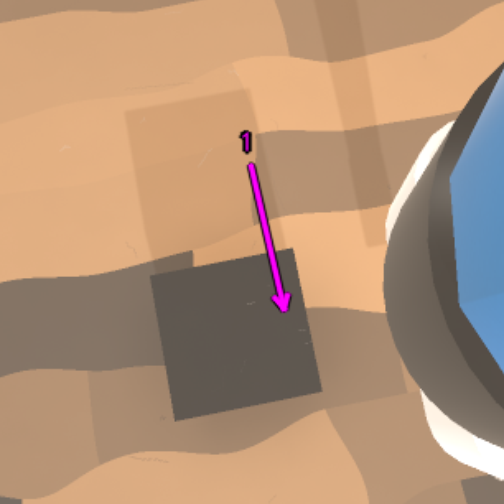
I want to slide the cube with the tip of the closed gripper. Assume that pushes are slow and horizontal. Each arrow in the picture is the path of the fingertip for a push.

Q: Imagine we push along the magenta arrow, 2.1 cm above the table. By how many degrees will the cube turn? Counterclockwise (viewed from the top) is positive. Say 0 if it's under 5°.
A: -22
